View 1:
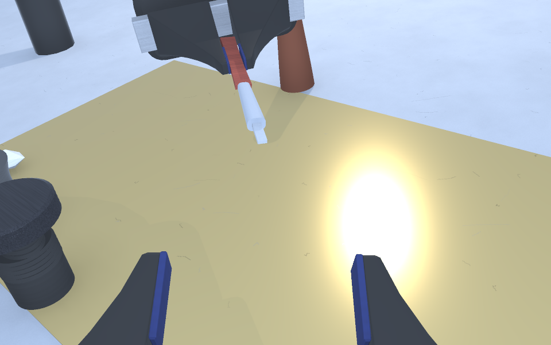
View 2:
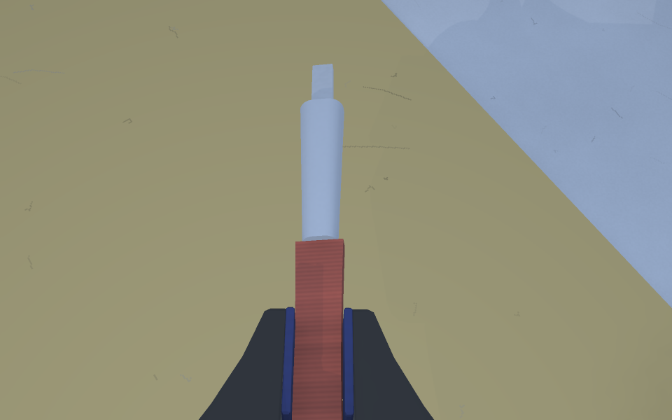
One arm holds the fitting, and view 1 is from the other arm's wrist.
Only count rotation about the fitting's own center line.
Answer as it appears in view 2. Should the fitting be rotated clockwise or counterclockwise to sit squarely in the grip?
clockwise
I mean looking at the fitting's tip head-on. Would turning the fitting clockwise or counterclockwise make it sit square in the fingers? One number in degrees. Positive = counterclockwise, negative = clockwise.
8
